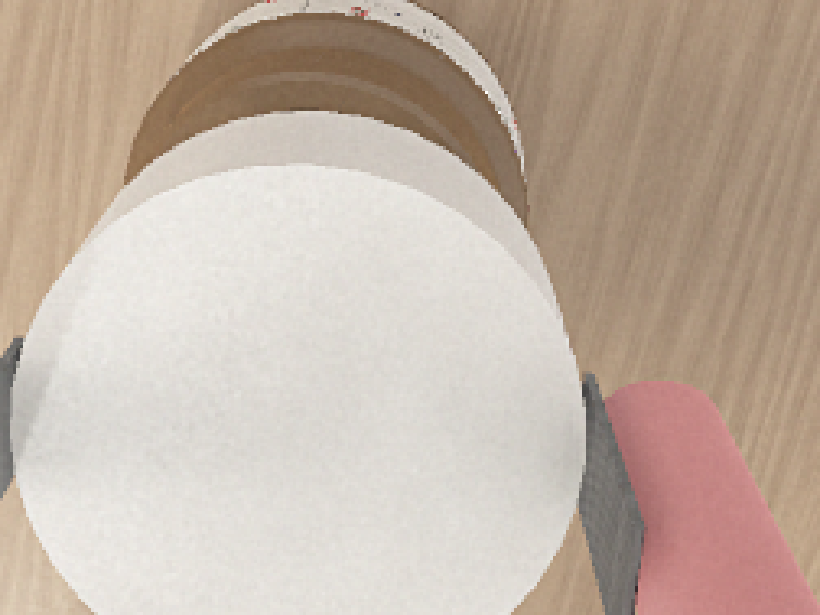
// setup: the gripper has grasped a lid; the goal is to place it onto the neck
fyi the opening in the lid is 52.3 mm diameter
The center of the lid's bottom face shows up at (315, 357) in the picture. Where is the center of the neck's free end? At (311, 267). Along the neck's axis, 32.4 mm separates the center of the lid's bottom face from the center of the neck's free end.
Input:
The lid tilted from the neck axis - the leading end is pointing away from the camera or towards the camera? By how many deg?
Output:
2° away
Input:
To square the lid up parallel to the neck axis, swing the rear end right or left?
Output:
left
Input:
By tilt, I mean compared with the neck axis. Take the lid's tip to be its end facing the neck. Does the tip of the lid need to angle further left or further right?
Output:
Further right
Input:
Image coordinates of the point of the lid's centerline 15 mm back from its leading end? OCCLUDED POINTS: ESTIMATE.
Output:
(308, 404)
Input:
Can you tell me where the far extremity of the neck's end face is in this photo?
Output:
(265, 430)
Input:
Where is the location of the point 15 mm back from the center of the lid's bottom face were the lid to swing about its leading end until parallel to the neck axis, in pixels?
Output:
(302, 407)
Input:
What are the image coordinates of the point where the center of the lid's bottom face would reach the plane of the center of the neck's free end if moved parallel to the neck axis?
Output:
(338, 271)
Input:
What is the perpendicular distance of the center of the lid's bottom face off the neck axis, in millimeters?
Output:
3.5
